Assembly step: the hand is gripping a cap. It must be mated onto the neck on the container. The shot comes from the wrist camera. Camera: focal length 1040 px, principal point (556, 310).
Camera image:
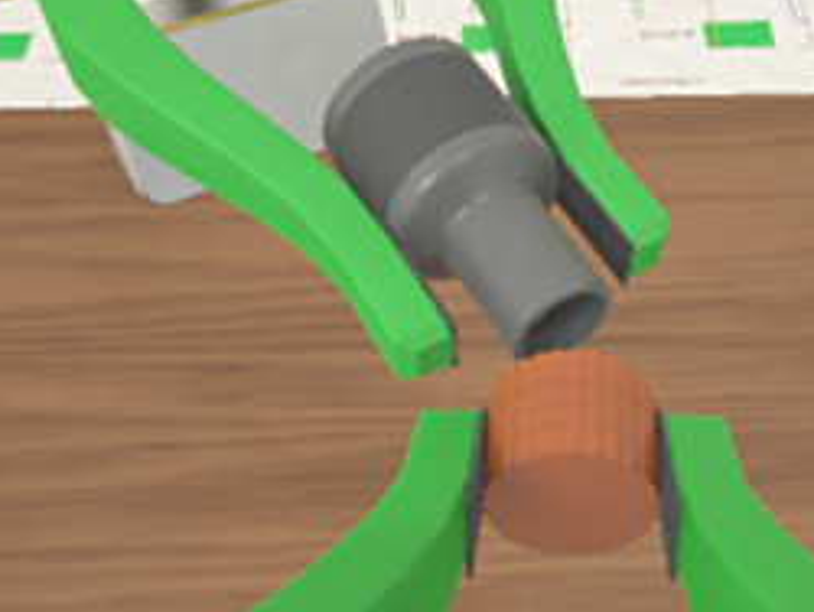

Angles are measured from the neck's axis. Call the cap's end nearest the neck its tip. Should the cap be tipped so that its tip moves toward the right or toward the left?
Its tip should move toward the left.

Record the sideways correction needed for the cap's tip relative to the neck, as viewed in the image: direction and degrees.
Left, 26°

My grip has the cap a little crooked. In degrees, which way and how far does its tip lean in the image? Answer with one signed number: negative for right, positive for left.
-26°

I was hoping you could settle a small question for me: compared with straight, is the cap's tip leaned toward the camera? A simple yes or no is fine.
No

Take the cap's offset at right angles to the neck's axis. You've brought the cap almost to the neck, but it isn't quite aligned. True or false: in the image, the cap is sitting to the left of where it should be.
True

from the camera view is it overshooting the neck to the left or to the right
to the left

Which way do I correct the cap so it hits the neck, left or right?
right

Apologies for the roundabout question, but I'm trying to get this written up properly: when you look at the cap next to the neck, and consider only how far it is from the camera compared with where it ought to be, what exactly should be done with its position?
Move it farther from the camera

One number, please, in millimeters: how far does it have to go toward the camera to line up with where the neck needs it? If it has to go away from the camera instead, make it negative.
-3.1 mm

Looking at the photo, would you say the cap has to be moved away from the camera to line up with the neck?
Yes
